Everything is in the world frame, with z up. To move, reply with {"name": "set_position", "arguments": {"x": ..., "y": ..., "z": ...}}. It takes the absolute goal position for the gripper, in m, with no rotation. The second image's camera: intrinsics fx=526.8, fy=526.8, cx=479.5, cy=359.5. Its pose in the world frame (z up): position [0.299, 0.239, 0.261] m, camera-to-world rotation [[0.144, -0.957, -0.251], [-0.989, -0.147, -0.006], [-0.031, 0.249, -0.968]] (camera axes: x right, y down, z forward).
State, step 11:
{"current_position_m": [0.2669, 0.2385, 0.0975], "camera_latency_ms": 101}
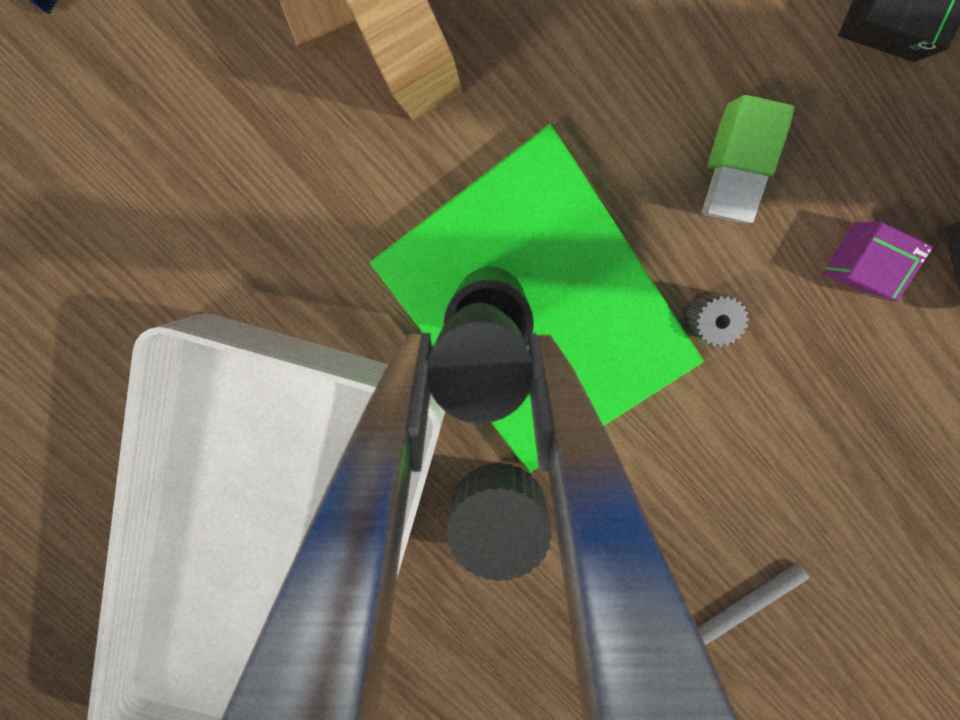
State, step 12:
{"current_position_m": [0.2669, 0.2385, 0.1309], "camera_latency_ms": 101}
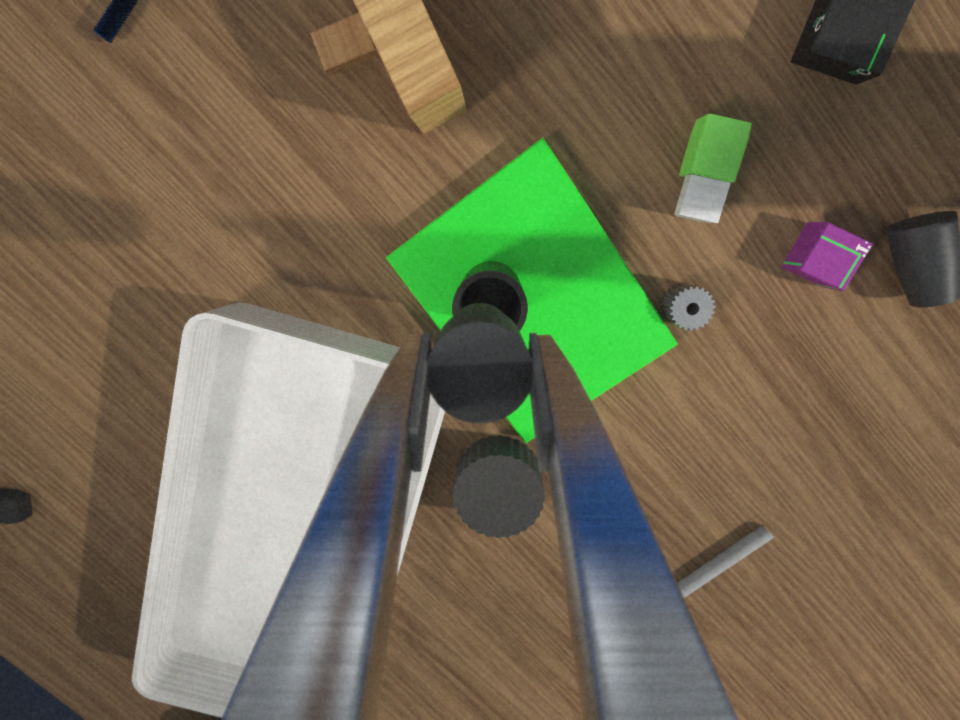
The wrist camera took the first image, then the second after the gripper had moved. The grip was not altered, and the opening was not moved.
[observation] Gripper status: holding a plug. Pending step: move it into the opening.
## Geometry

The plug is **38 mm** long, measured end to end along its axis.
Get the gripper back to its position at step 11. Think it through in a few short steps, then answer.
Now at [0.2669, 0.2385, 0.1309]
Move by [0.0000, 0.0000, -0.0334]
x: 0.2669 + 0.0000 = 0.2669
y: 0.2385 + 0.0000 = 0.2385
z: 0.1309 - 0.0334 = 0.0975
Answer: {"name": "set_position", "arguments": {"x": 0.2669, "y": 0.2385, "z": 0.0975}}
